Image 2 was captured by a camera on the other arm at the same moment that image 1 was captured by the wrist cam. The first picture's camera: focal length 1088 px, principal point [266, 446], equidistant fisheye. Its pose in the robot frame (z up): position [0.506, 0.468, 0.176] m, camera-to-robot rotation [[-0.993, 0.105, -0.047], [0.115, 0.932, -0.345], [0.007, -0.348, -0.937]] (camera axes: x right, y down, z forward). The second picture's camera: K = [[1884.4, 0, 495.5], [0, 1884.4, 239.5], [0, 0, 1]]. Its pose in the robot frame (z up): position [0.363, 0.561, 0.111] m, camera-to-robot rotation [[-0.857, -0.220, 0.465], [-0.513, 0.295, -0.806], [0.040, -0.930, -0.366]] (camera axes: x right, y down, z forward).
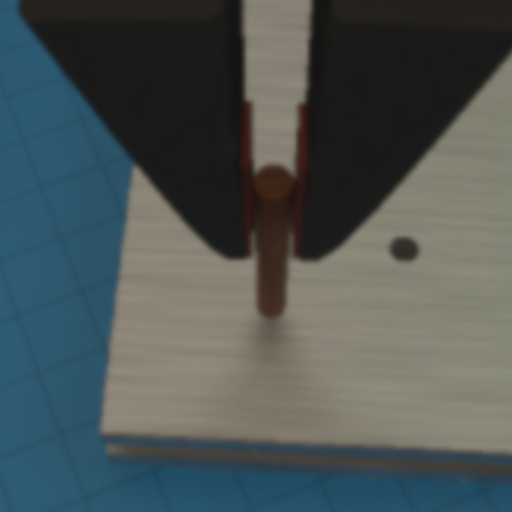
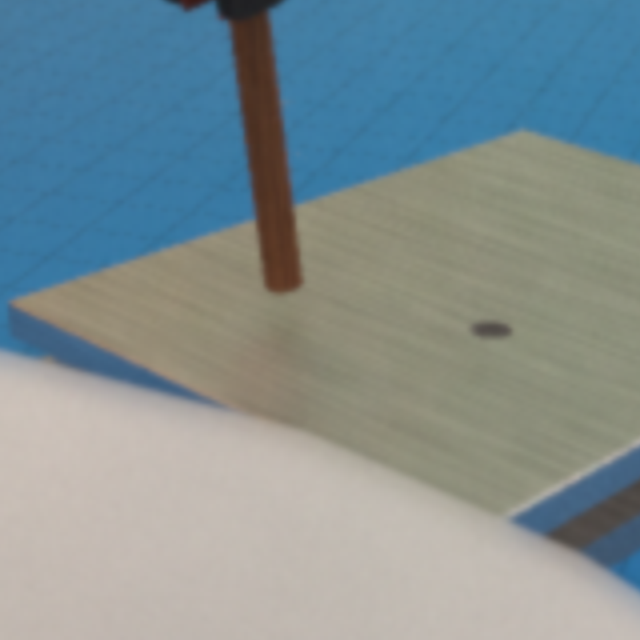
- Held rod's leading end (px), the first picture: [271, 304]
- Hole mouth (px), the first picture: [404, 249]
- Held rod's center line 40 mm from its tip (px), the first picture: [273, 204]
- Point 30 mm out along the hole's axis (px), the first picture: [427, 147]
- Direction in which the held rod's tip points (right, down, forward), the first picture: [0.00, 0.20, 0.98]
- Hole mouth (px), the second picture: [491, 330]
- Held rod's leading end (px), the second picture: [283, 283]
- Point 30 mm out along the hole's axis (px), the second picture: [501, 100]
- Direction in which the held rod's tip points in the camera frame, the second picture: [0.06, 0.88, 0.48]
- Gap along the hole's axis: 3.7 mm
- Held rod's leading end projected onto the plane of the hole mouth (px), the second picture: [283, 310]
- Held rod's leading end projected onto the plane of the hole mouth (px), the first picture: [271, 315]
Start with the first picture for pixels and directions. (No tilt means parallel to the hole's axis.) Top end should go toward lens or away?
away
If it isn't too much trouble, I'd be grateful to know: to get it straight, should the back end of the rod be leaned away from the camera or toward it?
Away
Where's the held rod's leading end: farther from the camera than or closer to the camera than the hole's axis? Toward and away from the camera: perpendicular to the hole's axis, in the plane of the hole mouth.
Closer
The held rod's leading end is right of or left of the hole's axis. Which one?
Left
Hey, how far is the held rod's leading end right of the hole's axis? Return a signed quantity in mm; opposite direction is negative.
-20.9
